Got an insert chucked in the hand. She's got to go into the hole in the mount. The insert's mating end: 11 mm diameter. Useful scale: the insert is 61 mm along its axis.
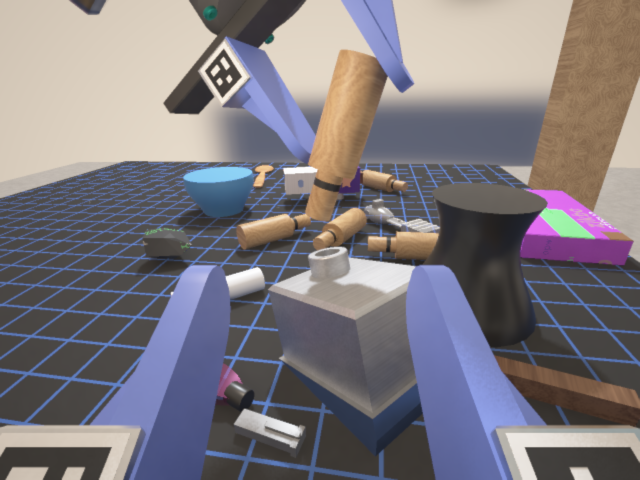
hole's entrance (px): [327, 252]
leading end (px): [317, 216]
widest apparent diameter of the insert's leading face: 25 px
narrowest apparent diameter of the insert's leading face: 7 px
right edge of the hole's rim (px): [340, 250]
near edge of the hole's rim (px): [327, 255]
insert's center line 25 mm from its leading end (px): [335, 158]
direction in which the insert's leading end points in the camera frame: [-0.28, 0.89, 0.35]
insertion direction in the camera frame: [0.19, 0.96, 0.22]
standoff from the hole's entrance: 17 mm
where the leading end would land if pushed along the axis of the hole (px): [324, 254]
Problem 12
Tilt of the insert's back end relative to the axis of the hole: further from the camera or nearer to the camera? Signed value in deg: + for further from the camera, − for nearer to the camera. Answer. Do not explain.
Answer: -10
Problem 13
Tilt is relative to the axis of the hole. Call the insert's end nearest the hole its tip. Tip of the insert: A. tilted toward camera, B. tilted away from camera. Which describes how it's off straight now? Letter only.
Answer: B
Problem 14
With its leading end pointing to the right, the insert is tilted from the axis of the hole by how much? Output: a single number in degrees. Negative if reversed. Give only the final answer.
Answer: -27
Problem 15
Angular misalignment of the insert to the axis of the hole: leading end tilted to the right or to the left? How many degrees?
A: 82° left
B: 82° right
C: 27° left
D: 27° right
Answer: C
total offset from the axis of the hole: 3 mm
